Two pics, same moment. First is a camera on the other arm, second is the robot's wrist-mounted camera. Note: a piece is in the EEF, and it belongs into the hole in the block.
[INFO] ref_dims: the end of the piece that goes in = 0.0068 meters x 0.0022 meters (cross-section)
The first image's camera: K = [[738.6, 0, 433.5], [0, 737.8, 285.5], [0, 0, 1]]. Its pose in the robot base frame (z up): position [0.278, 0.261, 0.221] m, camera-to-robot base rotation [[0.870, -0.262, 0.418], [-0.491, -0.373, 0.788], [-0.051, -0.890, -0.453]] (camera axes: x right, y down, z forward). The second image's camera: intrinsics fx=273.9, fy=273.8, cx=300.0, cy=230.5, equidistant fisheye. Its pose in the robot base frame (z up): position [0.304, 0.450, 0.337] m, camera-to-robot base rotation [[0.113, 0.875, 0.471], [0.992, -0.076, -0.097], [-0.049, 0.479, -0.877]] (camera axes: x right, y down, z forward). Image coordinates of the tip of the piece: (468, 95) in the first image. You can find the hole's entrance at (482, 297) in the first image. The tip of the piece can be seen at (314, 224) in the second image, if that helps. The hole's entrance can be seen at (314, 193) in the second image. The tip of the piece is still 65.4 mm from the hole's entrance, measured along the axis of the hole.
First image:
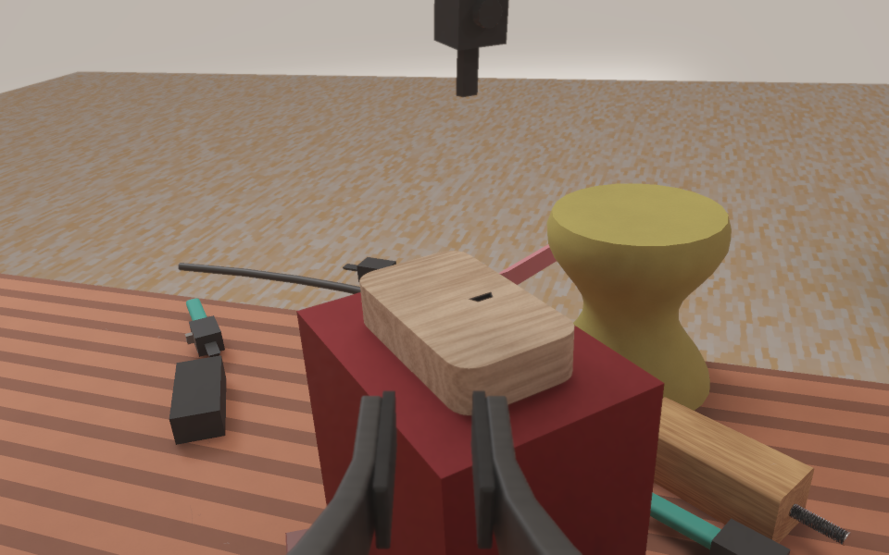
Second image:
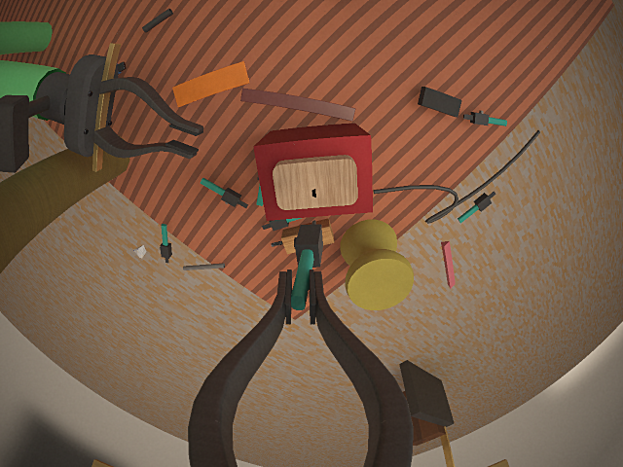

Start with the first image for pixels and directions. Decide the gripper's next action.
Tilt the piece's rear end 4 degrees to the left and 4 degrees further from the camera, pivoting on its leading end. Shift the piece 3 mm to the right and 1 mm further from the camera. Then slide it straight in.
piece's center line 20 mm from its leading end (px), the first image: (470, 21)
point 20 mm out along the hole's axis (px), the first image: (481, 240)
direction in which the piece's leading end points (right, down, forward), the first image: [-0.01, 0.85, 0.52]
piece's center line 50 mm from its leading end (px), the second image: (304, 270)
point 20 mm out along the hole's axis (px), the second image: (313, 201)
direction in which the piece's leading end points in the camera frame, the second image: [0.14, -0.50, 0.86]
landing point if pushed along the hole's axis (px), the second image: (314, 190)
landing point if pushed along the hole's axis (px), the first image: (474, 298)

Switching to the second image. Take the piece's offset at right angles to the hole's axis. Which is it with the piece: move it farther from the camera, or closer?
Move it farther from the camera, 3 mm.

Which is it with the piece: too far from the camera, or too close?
Too close to the camera, 3 mm.
